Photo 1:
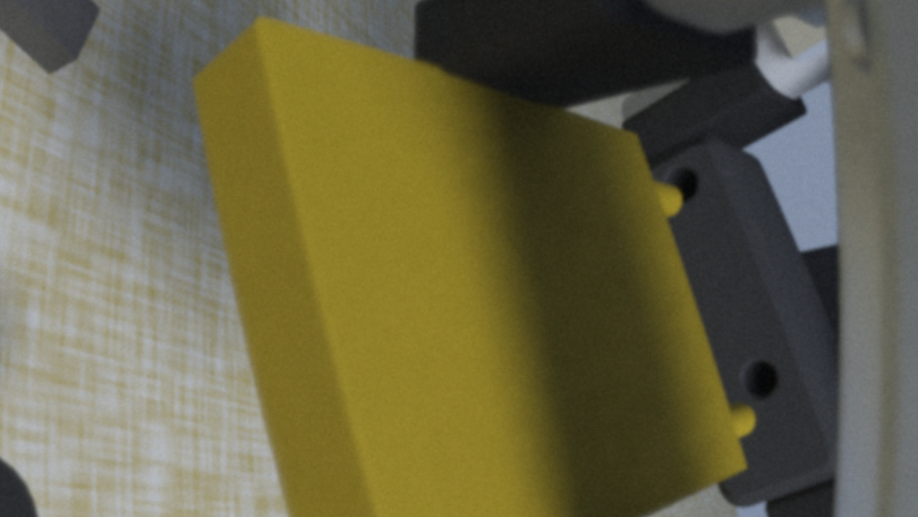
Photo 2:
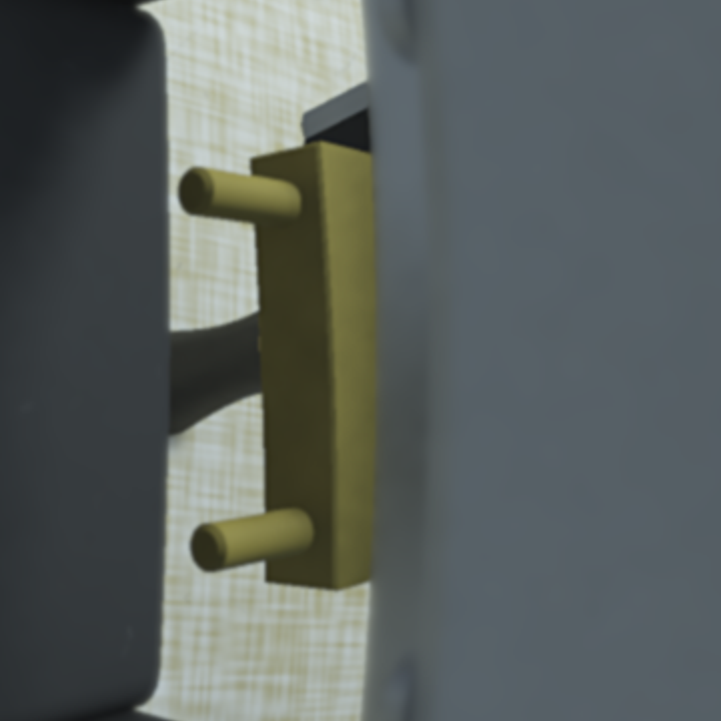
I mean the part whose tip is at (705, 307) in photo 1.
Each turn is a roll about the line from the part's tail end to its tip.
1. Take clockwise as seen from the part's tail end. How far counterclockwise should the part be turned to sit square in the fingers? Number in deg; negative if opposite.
-19

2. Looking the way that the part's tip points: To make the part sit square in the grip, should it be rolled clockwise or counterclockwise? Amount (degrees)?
19 deg clockwise

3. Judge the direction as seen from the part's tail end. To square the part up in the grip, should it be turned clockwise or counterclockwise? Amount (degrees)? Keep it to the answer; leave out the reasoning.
19 deg clockwise

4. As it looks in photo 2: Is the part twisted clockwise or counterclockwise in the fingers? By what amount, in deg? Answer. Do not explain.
19 deg clockwise

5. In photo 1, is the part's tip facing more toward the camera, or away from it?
away
